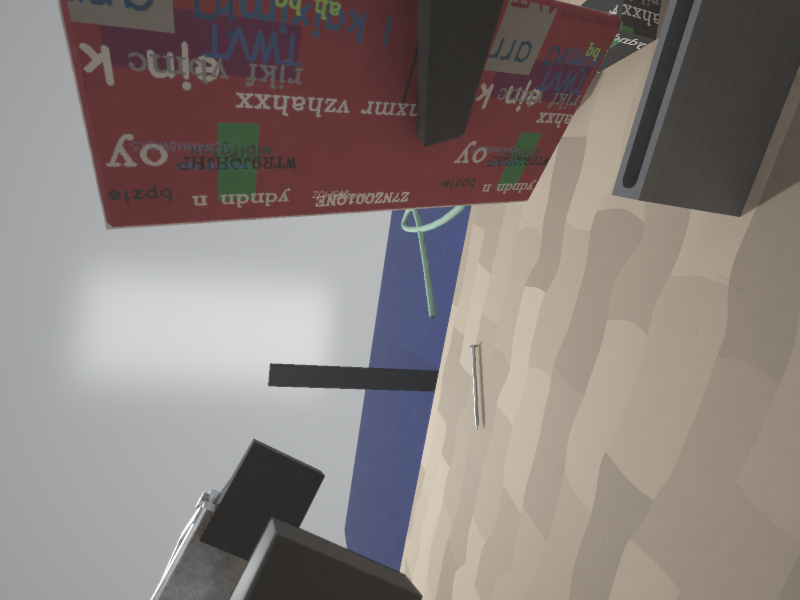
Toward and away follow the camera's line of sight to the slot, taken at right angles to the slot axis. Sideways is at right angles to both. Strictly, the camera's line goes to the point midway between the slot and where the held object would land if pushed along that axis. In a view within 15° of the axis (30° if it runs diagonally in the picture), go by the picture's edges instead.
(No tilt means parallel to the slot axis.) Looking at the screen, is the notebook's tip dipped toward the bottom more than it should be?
No

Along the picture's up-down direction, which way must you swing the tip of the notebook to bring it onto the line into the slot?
Downward

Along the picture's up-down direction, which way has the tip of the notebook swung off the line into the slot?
Upward

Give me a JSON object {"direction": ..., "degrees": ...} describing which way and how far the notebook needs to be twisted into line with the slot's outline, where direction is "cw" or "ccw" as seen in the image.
{"direction": "ccw", "degrees": 26.3}

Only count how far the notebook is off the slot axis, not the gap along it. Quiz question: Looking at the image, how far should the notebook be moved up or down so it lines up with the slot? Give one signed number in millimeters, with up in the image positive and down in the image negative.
+13 mm

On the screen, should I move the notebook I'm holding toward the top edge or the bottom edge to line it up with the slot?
top

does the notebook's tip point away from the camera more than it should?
yes

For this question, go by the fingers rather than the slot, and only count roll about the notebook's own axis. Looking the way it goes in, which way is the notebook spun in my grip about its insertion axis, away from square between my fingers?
Counterclockwise
